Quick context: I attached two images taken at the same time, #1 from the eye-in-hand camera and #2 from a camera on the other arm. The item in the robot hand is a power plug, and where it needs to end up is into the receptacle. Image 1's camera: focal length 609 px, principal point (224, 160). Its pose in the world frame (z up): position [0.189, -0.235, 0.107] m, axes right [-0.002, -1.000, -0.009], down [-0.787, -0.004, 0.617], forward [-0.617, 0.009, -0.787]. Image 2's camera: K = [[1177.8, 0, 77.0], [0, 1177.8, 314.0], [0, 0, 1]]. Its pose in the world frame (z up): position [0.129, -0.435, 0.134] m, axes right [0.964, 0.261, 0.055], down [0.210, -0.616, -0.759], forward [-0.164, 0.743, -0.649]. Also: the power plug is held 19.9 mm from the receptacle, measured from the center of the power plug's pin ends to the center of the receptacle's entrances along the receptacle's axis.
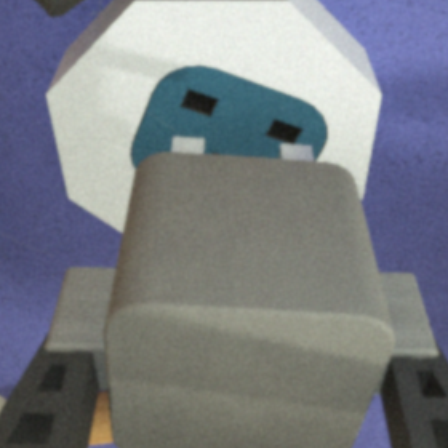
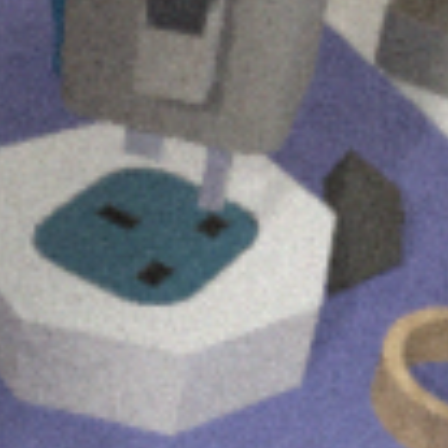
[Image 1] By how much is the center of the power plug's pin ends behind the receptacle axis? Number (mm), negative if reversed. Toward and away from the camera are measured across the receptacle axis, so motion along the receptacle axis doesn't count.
-5
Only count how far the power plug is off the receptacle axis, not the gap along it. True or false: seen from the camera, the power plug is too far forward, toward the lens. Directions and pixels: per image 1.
True
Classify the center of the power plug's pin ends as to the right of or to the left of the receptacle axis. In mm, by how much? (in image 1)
right, 2 mm
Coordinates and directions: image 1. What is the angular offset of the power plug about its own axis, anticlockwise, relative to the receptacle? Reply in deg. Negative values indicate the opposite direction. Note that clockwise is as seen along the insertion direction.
18
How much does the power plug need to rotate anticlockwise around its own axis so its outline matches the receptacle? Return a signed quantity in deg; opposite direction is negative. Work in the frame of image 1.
-18
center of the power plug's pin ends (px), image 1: (237, 182)
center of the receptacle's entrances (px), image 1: (227, 147)
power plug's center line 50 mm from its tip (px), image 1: (240, 394)
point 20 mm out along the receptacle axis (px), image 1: (227, 201)
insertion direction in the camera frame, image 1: [0.01, -0.62, 0.79]
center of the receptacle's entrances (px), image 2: (147, 230)
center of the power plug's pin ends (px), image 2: (180, 162)
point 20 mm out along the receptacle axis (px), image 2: (156, 150)
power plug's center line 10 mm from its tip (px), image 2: (186, 118)
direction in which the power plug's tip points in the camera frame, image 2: [-0.05, 0.76, 0.65]
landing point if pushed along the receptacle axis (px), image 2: (169, 242)
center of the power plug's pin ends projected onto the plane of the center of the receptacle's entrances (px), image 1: (236, 129)
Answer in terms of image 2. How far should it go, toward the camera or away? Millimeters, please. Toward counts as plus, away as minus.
-3 mm
